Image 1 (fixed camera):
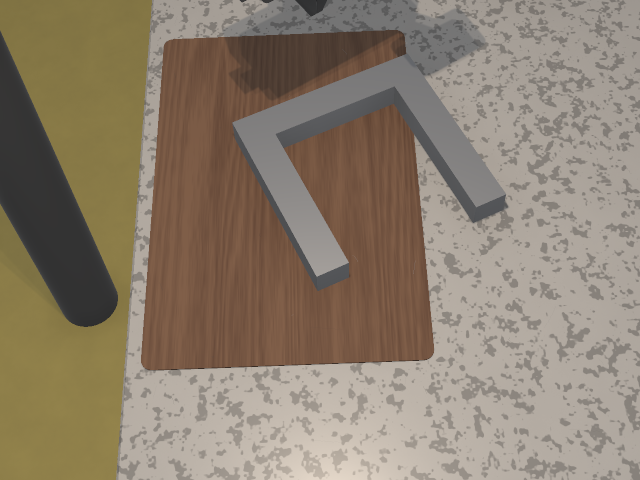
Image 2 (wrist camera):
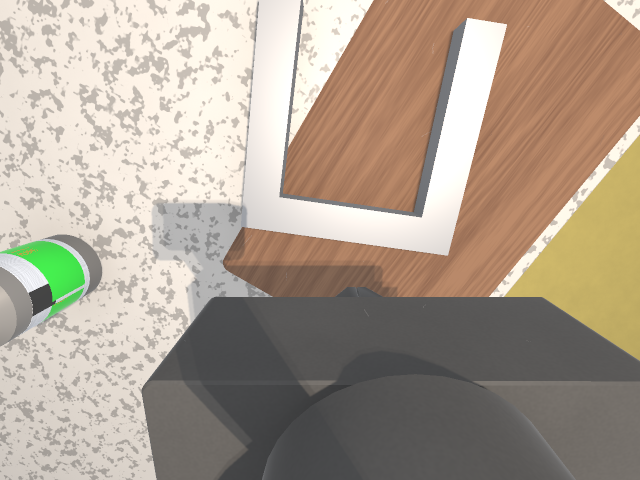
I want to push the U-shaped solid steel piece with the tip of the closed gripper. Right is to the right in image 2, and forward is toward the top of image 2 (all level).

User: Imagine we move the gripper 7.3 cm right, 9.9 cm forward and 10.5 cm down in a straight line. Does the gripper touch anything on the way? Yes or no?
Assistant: Yes
